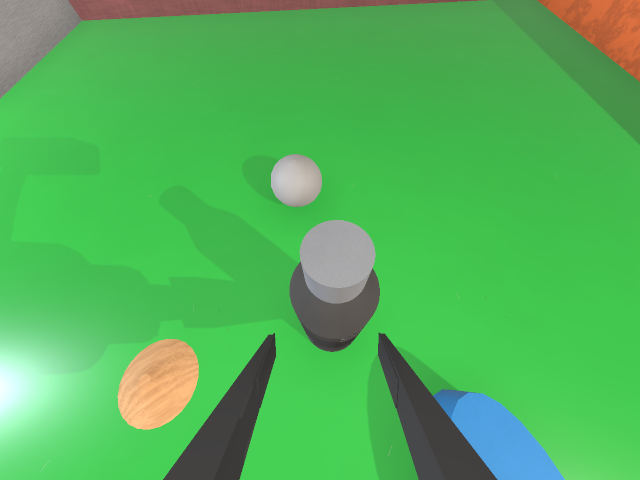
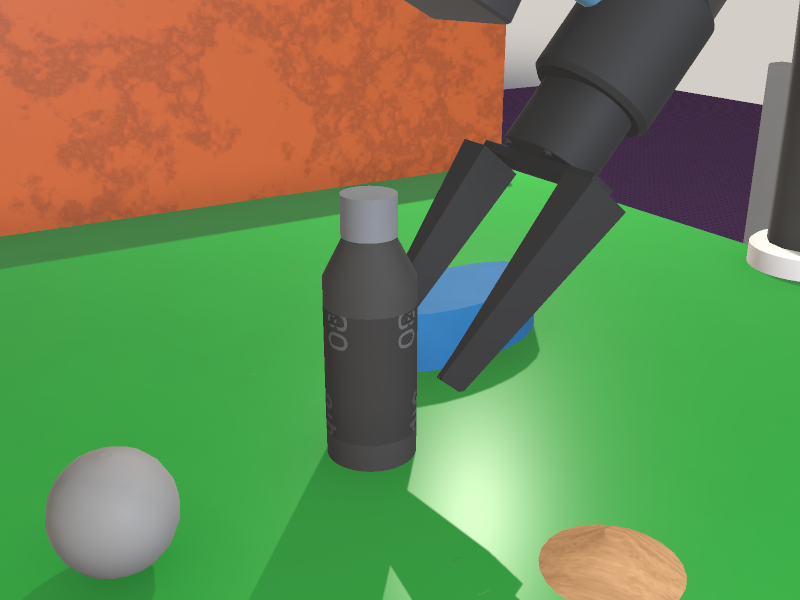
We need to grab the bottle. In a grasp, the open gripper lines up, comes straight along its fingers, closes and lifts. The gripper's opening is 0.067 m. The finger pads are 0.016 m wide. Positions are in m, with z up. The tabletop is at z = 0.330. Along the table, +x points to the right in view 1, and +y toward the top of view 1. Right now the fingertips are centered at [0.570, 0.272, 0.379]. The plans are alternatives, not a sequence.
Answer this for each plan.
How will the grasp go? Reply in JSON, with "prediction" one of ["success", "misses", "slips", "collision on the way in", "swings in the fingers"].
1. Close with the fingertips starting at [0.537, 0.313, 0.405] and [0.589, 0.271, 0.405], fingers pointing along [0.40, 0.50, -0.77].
{"prediction": "success"}
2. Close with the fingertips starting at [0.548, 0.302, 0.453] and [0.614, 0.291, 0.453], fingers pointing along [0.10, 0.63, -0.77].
{"prediction": "success"}
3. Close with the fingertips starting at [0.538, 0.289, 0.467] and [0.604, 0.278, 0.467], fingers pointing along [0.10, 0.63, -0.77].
{"prediction": "slips"}
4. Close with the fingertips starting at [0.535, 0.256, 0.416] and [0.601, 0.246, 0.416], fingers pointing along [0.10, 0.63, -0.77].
{"prediction": "misses"}
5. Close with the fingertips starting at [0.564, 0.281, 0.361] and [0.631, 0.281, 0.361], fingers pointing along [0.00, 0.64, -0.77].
{"prediction": "collision on the way in"}
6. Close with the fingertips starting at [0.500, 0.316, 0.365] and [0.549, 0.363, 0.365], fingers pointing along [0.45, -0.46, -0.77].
{"prediction": "misses"}
